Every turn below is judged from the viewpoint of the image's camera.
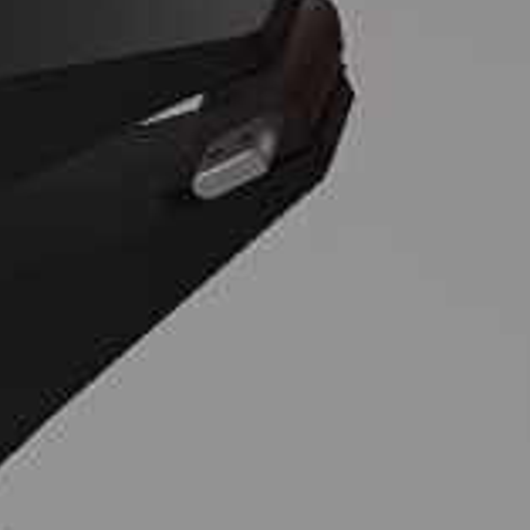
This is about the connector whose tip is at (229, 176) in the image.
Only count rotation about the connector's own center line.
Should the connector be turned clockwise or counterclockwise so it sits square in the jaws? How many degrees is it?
Clockwise, 7°

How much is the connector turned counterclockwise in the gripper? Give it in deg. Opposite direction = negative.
7
